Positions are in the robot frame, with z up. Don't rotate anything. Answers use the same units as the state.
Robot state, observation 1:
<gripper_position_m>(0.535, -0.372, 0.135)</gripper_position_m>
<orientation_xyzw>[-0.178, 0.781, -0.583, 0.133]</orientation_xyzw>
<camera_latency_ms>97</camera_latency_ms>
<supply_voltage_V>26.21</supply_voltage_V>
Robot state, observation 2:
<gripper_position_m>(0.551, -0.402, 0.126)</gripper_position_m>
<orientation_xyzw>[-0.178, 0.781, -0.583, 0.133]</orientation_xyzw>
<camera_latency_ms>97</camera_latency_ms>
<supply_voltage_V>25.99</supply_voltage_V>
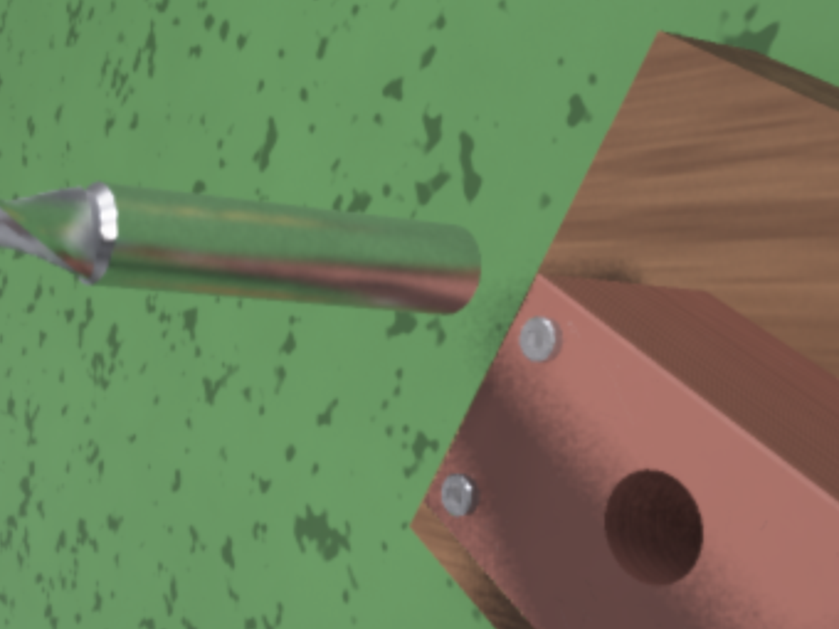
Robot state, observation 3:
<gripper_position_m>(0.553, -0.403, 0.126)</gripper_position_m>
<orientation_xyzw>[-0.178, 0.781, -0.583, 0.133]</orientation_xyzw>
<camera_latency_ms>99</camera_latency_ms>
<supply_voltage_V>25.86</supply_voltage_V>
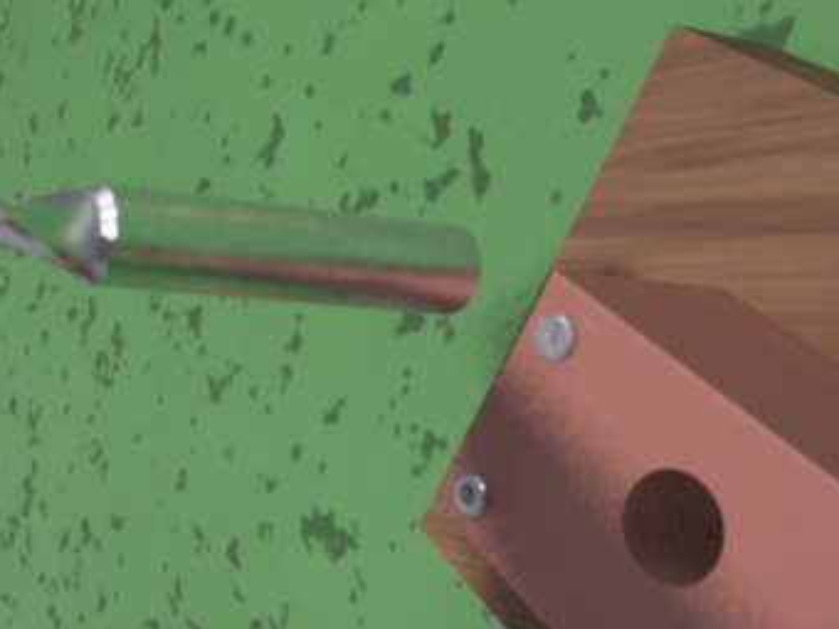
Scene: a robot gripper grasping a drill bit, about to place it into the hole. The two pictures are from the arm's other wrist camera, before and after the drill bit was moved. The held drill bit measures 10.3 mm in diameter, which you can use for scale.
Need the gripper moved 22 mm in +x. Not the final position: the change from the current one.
(0.022, 0.000, 0.000)
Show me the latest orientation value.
[-0.178, 0.781, -0.583, 0.133]
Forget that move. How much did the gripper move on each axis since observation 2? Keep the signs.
(0.002, -0.001, 0.000)
